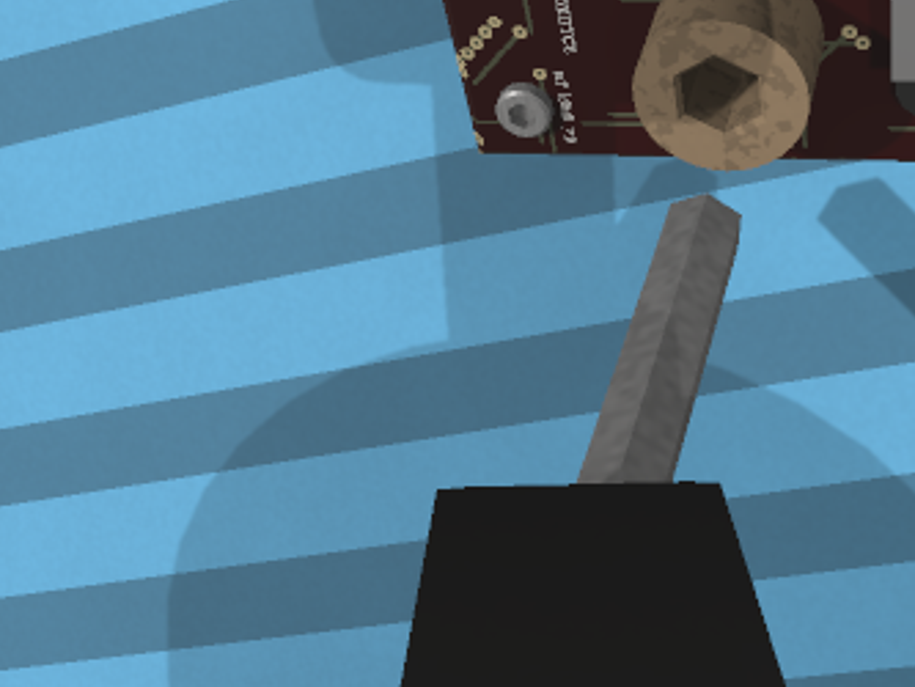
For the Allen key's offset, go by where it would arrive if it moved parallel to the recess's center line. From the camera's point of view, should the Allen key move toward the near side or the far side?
Toward the near side.
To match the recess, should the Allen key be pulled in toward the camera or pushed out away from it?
Pulled in
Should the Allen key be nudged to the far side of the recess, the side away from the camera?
No
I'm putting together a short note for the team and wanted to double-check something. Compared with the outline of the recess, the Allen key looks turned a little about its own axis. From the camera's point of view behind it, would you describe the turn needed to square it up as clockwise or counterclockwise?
Counterclockwise
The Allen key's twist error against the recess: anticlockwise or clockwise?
The twist error is clockwise.
